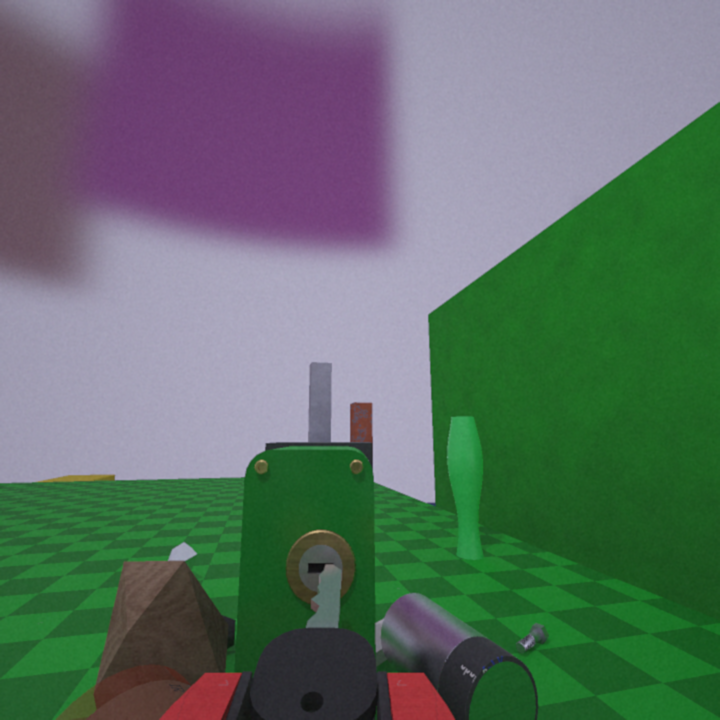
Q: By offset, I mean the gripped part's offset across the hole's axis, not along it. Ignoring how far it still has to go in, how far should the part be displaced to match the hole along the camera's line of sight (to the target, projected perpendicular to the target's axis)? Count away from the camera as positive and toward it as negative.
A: +2 mm
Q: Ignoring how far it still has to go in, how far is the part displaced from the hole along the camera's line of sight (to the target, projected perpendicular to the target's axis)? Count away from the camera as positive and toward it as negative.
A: -2 mm
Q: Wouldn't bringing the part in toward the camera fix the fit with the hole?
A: No
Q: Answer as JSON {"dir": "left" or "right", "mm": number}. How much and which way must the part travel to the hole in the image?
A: {"dir": "left", "mm": 3}
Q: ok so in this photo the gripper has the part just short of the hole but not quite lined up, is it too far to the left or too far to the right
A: too far to the right
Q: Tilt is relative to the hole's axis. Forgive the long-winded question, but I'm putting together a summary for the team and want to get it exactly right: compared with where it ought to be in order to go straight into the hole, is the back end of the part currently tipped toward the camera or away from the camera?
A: Away
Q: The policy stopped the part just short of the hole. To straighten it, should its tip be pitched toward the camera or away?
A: Its tip should be pitched away from the camera.
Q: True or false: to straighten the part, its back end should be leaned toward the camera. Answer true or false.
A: true
